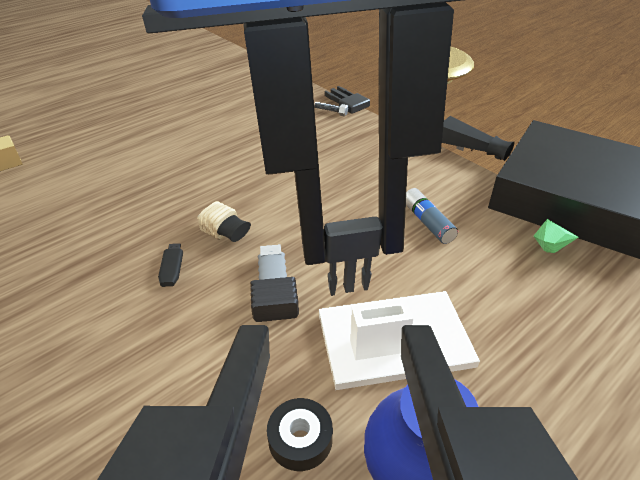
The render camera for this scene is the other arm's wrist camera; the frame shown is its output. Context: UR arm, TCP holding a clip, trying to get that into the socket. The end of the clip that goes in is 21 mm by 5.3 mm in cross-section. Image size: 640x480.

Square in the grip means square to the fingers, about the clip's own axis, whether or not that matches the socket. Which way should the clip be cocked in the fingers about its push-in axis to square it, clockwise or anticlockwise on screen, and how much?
clockwise, 4°
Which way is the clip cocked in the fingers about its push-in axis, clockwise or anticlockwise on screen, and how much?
anticlockwise, 4°
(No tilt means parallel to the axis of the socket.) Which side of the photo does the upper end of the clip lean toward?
The right.
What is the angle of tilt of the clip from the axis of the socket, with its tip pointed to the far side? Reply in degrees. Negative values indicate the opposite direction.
5
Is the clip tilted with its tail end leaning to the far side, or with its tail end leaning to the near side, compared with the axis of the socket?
Near side
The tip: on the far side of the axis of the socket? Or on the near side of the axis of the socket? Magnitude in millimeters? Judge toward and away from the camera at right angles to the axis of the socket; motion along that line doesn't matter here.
Far side, 0.1 mm
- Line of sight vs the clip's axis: 38°
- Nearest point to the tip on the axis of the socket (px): (384, 292)
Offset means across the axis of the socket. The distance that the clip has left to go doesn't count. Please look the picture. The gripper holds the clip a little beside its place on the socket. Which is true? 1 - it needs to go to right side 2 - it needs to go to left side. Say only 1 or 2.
1
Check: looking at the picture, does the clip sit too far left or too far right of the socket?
Too far left
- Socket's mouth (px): (382, 312)
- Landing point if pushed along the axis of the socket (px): (347, 309)
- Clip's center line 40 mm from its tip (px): (353, 232)
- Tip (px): (348, 288)
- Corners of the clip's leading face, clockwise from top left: (328, 287), (365, 281), (368, 290), (331, 296)
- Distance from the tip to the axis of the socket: 17.9 mm
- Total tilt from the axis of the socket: 5°
